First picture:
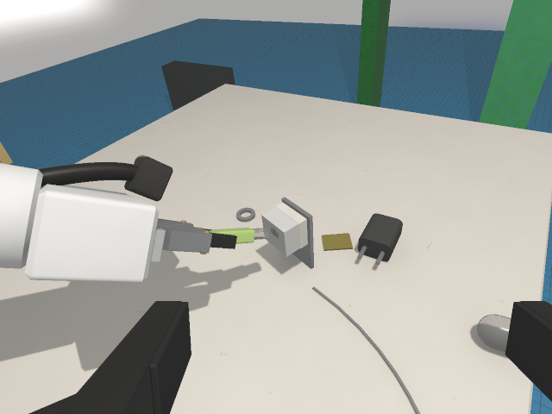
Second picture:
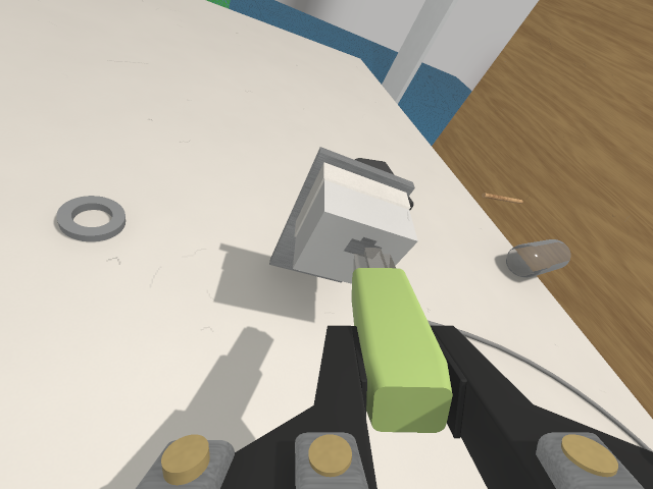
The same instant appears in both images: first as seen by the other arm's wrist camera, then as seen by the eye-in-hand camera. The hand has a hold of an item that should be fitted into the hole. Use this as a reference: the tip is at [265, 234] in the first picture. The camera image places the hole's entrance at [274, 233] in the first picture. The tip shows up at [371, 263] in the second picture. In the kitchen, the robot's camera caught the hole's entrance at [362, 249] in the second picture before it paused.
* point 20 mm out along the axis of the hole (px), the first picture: [257, 243]
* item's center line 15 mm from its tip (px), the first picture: [251, 235]
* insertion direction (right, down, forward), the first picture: [0.79, -0.43, 0.44]
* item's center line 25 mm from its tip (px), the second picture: [383, 306]
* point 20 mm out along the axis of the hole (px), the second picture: [367, 296]
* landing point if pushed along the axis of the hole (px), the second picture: [368, 240]
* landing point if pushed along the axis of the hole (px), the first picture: [273, 229]
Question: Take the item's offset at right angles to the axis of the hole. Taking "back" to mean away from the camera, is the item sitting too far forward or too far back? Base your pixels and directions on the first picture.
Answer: too far forward
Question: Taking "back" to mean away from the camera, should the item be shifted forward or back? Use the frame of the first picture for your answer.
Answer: back
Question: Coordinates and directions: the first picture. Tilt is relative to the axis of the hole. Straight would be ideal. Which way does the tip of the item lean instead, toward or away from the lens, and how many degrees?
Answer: Away from the lens, 10°
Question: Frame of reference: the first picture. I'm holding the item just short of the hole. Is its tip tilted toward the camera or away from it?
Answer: Away from the camera.
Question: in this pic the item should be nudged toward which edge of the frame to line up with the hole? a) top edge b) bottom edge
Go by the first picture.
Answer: b
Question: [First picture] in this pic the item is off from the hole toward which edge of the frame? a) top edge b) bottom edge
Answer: a
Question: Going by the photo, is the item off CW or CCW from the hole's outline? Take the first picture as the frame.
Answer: It's off 23° CCW.
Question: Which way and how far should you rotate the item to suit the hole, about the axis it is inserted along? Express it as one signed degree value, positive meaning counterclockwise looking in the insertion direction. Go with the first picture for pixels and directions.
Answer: -23°
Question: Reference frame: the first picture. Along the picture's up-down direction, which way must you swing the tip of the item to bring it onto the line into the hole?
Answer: Upward
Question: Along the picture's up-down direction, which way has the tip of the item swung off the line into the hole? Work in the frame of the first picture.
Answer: Downward
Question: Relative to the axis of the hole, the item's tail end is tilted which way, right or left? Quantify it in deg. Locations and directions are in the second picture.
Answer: 3° right
